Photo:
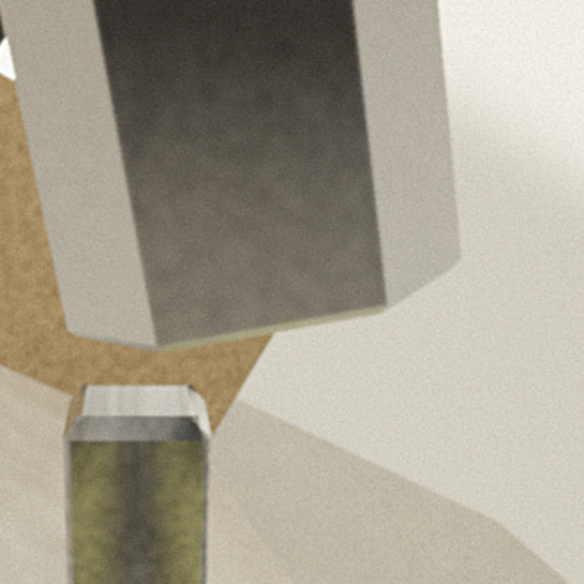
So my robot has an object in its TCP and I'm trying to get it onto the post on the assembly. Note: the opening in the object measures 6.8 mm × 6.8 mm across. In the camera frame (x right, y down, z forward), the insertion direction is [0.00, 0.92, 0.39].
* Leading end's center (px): (261, 303)
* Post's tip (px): (136, 399)
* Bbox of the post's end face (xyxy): [74, 383, 199, 417]
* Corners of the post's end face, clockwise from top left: (80, 383), (193, 383), (199, 417), (74, 417)
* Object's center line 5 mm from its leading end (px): (240, 162)
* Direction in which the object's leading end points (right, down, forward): [0.19, 0.92, 0.33]
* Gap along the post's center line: 5.7 mm
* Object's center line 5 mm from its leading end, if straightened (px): (268, 159)
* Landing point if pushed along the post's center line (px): (255, 451)
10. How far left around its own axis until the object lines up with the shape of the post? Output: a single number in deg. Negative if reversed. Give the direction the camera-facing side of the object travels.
-33
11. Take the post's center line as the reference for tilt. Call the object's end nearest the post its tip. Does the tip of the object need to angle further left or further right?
Further left
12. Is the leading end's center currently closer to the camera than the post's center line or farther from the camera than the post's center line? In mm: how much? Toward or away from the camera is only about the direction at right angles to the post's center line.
Closer, 6.8 mm
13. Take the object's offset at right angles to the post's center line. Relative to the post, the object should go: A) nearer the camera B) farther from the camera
B
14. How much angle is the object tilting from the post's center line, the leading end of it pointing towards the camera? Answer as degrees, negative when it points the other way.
2
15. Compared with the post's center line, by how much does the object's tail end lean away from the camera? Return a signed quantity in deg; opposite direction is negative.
2
